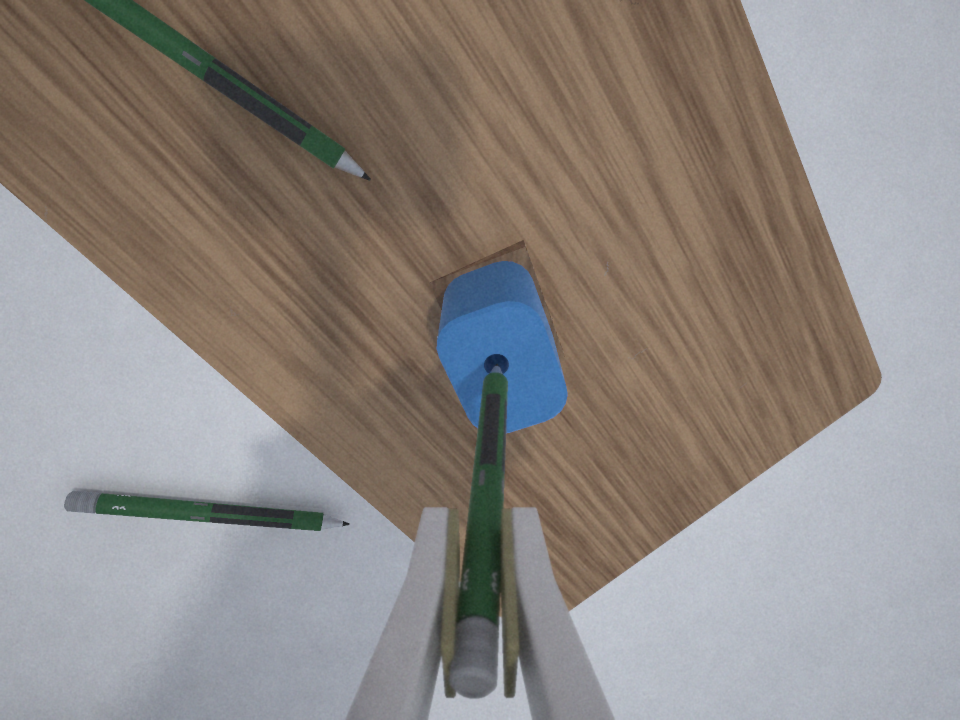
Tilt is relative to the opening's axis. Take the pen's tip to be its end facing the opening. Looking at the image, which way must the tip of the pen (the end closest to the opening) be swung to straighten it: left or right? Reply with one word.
left
